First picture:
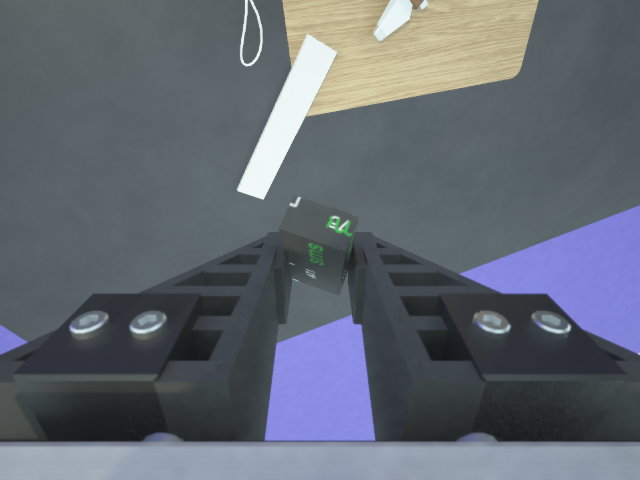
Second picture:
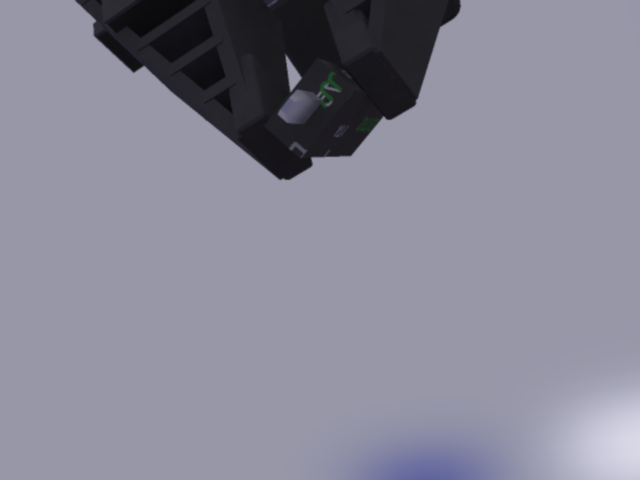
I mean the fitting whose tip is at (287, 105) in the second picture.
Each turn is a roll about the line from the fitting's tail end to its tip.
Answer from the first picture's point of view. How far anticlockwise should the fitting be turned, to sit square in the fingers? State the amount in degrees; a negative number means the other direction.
20.3

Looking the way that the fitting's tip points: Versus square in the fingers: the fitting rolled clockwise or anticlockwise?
Clockwise

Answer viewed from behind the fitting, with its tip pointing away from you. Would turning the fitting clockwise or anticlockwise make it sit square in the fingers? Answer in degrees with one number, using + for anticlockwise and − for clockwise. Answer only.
20.3

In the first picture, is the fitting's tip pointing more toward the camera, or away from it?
Away
